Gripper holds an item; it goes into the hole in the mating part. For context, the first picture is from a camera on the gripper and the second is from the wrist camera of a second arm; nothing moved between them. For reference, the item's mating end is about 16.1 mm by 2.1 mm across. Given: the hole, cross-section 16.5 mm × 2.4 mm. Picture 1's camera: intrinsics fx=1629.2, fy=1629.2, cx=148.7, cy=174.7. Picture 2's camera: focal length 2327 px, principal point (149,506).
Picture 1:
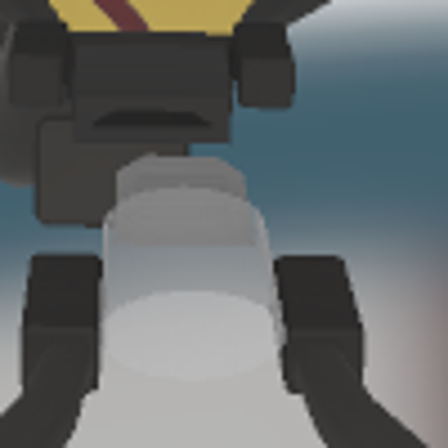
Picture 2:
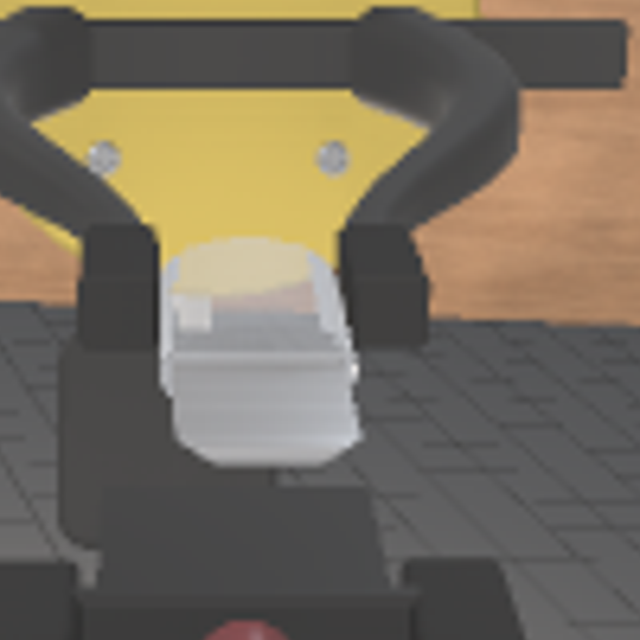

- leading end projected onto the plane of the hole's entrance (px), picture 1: (177,126)
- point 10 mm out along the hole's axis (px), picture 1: (153,145)
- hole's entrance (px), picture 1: (152,119)
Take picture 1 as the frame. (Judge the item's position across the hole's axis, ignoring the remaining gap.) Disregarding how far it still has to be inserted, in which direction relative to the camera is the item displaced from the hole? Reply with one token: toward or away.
away
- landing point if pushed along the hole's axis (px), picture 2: (276,515)
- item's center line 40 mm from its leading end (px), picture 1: (190,302)
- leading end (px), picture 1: (179,162)
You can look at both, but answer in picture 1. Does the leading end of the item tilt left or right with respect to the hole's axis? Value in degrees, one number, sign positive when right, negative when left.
0
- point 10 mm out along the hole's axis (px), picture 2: (230,480)
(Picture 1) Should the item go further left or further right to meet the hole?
left
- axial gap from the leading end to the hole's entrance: 13.2 mm
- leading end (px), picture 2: (268,454)
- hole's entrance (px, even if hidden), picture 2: (234,527)
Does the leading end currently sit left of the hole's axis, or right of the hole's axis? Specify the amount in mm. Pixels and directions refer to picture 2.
right, 3.5 mm
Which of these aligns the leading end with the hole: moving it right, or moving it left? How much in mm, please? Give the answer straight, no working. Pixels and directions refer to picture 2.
left, 3.5 mm
